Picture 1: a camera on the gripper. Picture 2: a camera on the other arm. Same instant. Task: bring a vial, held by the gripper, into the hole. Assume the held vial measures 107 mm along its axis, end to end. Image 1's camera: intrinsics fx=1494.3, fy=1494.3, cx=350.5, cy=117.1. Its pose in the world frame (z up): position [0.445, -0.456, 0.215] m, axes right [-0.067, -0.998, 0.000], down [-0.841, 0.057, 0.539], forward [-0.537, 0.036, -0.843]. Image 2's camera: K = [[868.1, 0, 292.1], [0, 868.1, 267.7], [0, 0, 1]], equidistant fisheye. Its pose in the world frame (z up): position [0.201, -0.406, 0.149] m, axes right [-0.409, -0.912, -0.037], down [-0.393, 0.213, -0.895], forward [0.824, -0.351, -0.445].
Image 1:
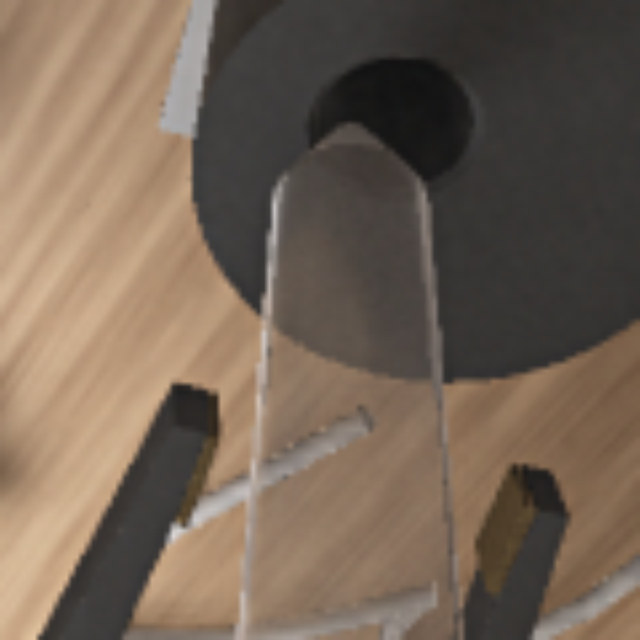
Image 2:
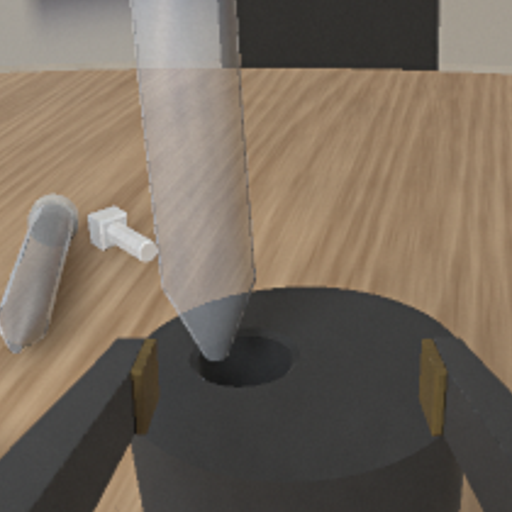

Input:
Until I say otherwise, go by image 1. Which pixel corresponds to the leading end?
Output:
(350, 139)

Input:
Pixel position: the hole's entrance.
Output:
(396, 130)

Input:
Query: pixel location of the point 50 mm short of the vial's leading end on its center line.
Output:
(350, 403)

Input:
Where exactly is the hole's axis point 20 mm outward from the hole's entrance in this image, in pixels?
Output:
(400, 224)

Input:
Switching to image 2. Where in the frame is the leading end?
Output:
(216, 355)

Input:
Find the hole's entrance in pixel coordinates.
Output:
(244, 355)

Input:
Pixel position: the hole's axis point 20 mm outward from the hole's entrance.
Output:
(237, 267)

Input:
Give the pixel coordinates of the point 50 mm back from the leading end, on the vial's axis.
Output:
(192, 108)

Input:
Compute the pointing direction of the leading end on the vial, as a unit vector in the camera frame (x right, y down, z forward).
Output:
[0.05, 0.91, 0.40]

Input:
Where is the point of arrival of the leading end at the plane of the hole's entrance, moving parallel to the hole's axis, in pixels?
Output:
(217, 362)

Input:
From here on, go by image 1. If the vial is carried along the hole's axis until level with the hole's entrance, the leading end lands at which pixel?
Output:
(350, 131)

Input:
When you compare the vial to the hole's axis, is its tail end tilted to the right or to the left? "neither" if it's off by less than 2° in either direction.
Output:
neither

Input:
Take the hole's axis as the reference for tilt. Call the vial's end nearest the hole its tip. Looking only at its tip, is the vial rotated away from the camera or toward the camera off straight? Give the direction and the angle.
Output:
Away from the camera, 3°

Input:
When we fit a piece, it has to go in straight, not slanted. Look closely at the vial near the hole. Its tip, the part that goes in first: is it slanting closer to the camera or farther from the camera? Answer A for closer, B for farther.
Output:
B
